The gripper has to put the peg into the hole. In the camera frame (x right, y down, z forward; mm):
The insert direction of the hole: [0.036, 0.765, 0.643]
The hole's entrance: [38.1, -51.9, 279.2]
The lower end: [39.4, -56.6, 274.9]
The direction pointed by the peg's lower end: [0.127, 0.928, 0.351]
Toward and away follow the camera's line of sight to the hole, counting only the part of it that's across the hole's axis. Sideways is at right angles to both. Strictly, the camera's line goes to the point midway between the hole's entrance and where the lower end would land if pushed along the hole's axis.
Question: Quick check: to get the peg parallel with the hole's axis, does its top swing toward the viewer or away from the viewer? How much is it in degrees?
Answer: Toward, 18 degrees
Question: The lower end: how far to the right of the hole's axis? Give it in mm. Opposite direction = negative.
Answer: +2
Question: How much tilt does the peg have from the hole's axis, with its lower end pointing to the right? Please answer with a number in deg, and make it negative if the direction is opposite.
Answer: +8
